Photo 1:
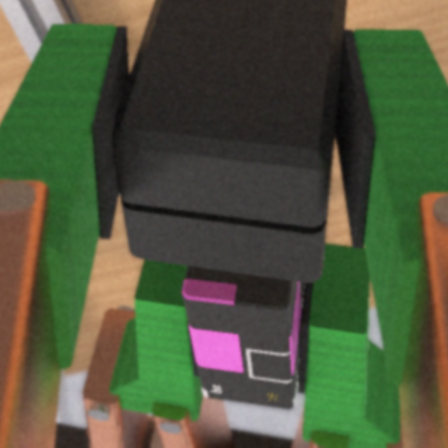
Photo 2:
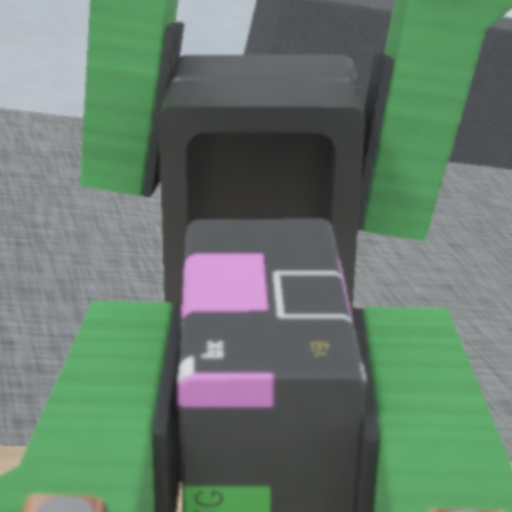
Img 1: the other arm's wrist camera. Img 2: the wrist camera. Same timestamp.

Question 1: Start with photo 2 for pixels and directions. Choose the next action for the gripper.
Swing the grasped piece's back end 3° left, pivoting on its leading end. Move the grasped piece 2.0 mm toward the camera. Then guide it straight in.

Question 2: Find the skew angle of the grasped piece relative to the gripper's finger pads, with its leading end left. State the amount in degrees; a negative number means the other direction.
3

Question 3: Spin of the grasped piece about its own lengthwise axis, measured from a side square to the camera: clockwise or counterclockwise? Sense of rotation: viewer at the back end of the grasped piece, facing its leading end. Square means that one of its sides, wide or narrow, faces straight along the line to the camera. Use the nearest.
clockwise
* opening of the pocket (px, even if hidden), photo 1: [240, 169]
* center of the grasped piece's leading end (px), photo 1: [245, 235]
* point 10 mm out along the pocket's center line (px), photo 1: [241, 209]
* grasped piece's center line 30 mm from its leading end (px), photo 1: [256, 328]
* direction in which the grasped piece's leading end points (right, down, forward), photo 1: [-0.12, -0.74, -0.66]
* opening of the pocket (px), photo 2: [259, 230]
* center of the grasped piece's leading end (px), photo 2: [257, 312]
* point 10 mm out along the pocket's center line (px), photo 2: [257, 262]
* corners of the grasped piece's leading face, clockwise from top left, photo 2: [186, 218], [332, 217], [323, 398], [189, 399]
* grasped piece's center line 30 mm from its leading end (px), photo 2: [268, 460]
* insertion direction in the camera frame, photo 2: [0.08, -0.49, 0.87]
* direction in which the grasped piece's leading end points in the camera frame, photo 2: [0.03, -0.50, 0.87]
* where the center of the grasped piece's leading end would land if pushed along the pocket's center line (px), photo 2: [260, 243]
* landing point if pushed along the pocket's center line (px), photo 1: [243, 159]
